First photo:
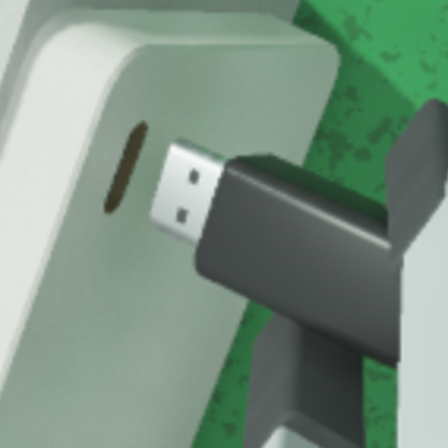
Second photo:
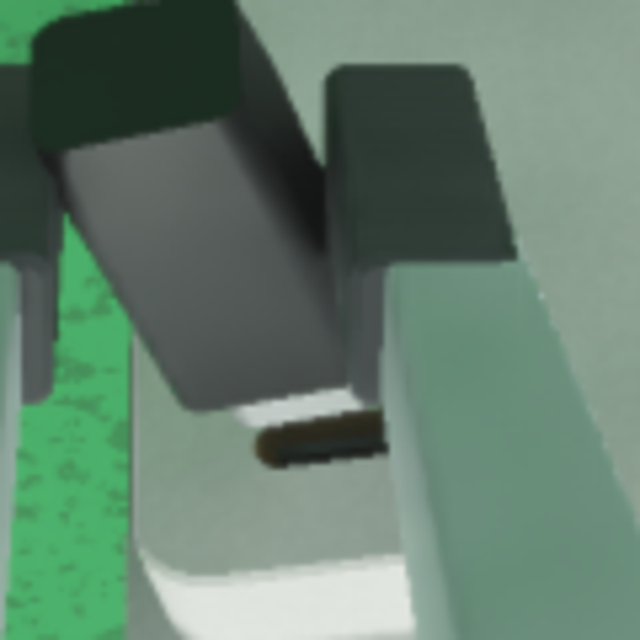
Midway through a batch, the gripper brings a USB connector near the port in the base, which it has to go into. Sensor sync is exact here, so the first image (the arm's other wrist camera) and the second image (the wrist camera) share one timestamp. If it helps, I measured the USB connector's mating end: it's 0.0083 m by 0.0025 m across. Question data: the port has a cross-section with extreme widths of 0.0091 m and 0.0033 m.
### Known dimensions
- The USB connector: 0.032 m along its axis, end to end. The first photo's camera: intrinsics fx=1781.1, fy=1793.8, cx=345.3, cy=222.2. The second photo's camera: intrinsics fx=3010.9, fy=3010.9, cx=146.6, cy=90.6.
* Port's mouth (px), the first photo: (125, 168)
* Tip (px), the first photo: (164, 180)
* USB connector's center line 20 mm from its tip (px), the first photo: (357, 271)
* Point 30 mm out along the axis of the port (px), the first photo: (418, 321)
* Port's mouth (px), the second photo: (333, 437)
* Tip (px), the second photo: (307, 400)
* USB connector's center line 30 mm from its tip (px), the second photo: (145, 91)
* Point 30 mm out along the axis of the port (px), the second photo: (214, 98)
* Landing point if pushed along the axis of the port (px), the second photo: (321, 440)
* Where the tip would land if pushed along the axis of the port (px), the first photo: (127, 161)
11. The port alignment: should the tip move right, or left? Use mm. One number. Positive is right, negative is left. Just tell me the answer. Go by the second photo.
1
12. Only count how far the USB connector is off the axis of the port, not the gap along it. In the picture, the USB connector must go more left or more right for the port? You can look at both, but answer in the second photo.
More right
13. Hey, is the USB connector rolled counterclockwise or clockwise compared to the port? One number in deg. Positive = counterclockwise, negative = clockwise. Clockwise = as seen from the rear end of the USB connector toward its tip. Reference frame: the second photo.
1
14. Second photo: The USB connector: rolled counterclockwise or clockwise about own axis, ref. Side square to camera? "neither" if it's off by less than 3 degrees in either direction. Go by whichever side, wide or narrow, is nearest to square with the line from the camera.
Clockwise
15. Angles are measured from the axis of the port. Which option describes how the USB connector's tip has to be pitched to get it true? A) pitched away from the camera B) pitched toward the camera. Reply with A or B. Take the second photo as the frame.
B
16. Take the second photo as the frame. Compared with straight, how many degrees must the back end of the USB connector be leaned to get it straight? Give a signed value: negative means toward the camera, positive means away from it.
+3°
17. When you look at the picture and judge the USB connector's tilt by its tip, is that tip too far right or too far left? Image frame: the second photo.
The tip is too far right.
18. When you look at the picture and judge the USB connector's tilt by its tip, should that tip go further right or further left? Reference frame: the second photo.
The tip should go further left.
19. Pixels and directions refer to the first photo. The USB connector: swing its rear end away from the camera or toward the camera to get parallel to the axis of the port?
Away
